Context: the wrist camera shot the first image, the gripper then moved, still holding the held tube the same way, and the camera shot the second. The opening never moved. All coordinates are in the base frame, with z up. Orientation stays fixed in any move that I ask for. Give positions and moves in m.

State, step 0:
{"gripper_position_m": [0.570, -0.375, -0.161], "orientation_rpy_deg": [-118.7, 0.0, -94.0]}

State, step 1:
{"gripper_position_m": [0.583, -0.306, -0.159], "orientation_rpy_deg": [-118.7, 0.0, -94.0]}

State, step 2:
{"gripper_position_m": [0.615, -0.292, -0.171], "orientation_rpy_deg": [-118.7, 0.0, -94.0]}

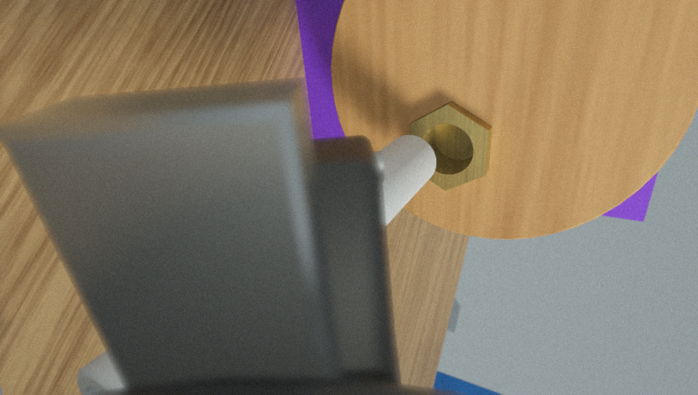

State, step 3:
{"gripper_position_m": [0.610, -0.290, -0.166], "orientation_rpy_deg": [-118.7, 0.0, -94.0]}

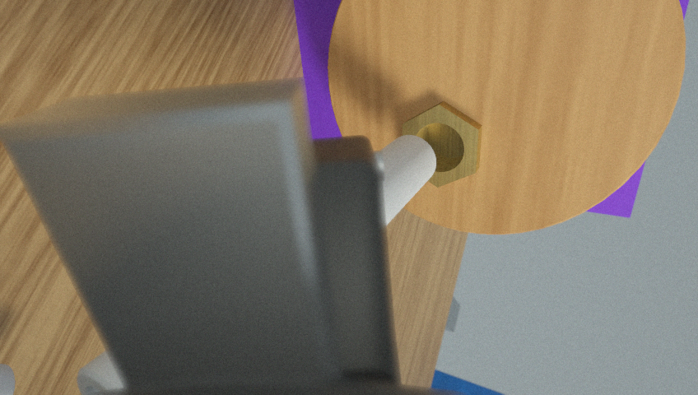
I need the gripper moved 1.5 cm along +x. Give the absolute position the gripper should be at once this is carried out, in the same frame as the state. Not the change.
[0.625, -0.290, -0.166]

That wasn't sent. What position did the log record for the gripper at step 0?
[0.570, -0.375, -0.161]
